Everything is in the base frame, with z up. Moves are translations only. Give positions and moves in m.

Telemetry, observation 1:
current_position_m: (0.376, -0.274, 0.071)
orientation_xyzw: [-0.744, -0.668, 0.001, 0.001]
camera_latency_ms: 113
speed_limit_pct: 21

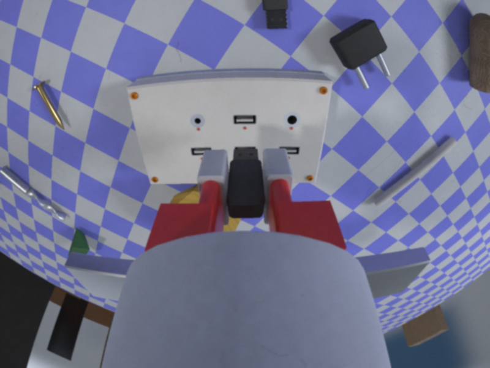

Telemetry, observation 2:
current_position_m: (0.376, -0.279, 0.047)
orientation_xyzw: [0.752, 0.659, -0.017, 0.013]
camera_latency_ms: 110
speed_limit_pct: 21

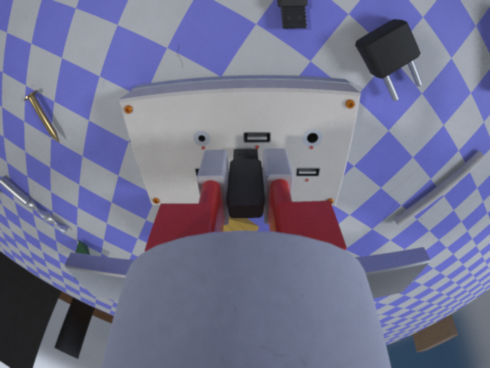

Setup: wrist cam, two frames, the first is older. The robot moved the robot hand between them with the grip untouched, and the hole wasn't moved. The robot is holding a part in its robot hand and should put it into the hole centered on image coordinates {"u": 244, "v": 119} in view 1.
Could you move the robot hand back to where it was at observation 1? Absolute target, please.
(0.376, -0.274, 0.071)
